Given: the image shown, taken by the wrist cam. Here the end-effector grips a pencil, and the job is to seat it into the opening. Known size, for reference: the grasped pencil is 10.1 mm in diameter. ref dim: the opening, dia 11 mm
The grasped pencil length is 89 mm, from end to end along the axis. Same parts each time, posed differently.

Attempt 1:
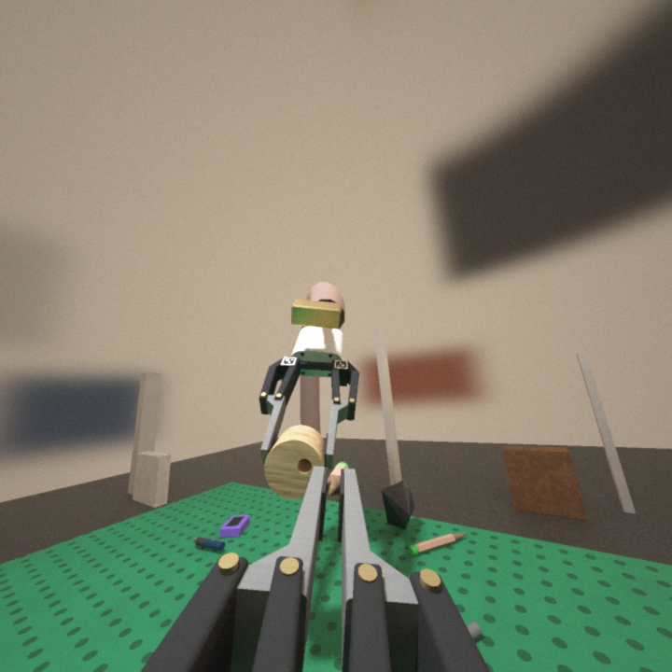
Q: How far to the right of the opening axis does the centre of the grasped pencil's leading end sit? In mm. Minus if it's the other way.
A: +27.8
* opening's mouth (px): [304, 466]
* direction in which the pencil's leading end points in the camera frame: [0.08, 0.38, 0.92]
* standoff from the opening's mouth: 1.6 mm

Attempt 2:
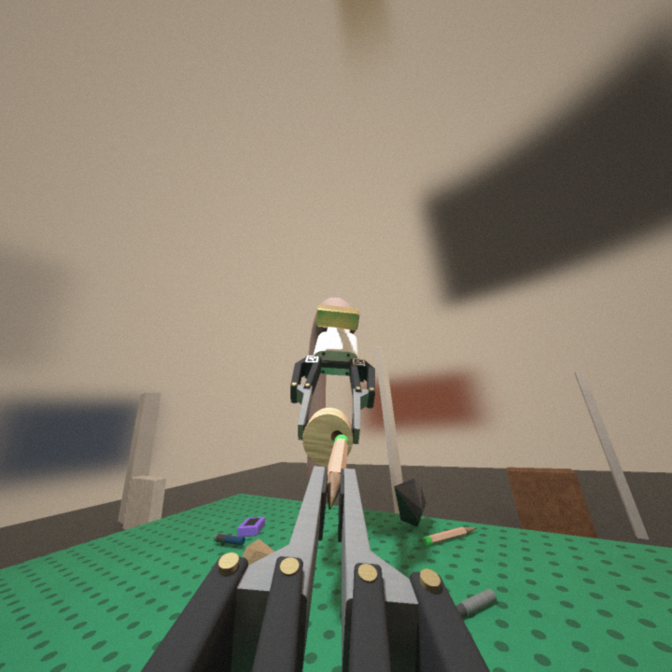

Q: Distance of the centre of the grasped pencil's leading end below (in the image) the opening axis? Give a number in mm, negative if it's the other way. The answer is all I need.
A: -4.5

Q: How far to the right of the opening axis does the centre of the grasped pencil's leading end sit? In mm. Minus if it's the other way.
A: +3.7
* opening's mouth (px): [337, 436]
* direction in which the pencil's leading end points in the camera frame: [0.08, 0.11, 0.99]

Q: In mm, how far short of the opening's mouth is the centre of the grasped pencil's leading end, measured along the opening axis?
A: Unclear from nearly end-on: probably 25 to 49 mm. A side view would settle it.

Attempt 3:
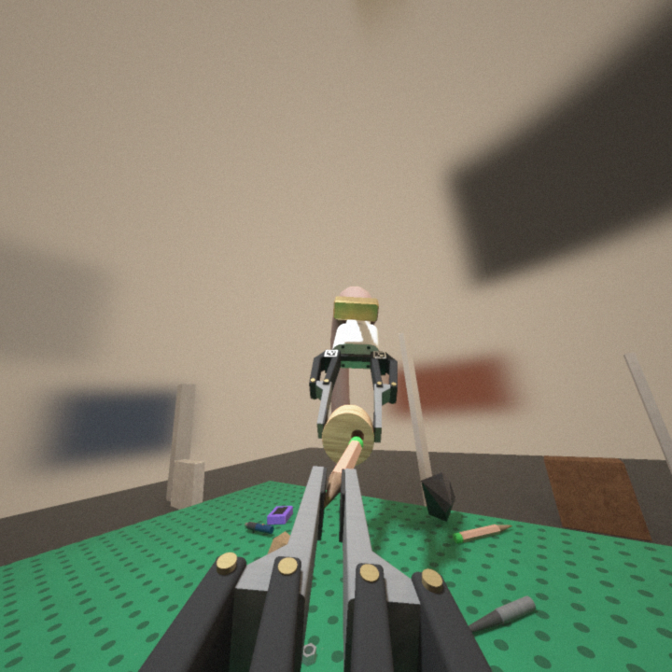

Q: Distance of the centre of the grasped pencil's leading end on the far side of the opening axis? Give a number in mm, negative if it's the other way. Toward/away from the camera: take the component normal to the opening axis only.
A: -1.6
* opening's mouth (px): [357, 436]
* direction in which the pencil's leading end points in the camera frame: [0.23, 0.13, 0.97]

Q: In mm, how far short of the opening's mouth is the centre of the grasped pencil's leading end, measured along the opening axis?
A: Unclear at this size: probably 17 to 41 mm. A closer look would help.
